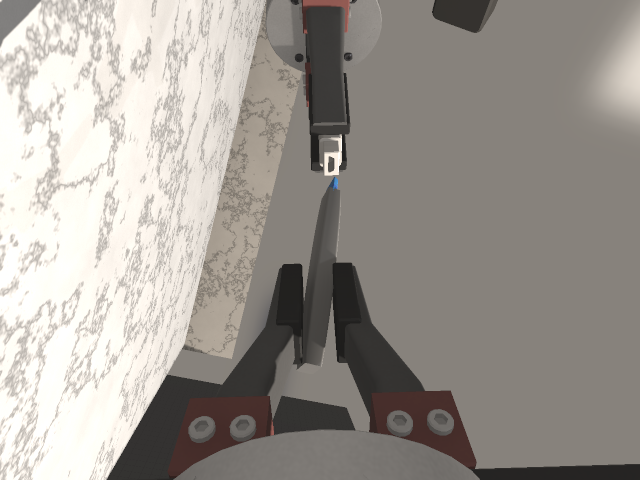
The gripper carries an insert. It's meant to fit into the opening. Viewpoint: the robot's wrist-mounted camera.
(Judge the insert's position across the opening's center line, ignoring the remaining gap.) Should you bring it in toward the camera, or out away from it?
Out away from it

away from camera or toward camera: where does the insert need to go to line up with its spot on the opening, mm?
away from camera, 1.7 mm

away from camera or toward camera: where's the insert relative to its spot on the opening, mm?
toward camera, 1.7 mm

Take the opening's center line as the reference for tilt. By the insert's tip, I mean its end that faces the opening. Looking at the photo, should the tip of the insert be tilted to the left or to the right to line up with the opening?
To the left.

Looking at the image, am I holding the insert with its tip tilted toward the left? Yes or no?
No

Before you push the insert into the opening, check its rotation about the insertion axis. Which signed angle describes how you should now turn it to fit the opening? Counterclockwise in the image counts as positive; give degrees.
+21.2°

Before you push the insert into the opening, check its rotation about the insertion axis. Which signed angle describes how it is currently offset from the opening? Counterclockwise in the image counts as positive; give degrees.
-21.2°
